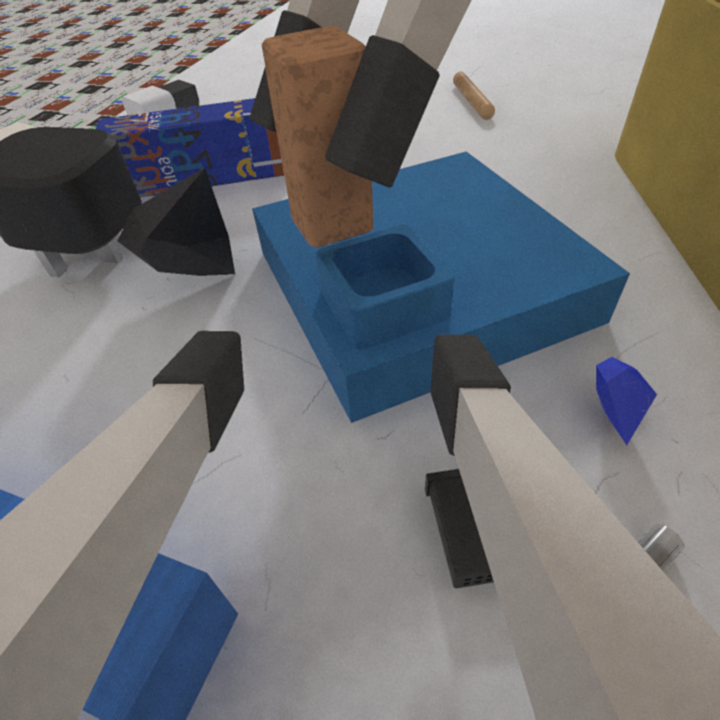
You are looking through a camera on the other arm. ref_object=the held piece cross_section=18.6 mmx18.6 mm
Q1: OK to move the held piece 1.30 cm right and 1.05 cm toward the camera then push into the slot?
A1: Yes. It's already straight, so go ahead.

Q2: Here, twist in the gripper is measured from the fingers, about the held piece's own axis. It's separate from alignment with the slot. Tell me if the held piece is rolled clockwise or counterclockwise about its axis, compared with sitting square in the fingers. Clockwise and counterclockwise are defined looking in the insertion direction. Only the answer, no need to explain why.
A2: Clockwise

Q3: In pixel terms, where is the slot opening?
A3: [382, 263]

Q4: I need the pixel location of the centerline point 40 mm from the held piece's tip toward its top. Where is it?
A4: [314, 63]

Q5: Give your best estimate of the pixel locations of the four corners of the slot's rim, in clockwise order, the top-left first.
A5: [327, 252], [401, 230], [441, 274], [360, 301]

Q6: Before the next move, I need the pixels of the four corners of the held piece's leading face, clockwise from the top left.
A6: [292, 217], [348, 201], [373, 231], [314, 249]

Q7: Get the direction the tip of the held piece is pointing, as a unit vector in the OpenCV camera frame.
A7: [0.05, 0.67, 0.74]

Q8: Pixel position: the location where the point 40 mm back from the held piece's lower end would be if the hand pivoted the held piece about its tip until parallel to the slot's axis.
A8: [314, 63]

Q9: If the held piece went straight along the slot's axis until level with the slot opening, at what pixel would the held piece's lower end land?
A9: [334, 243]
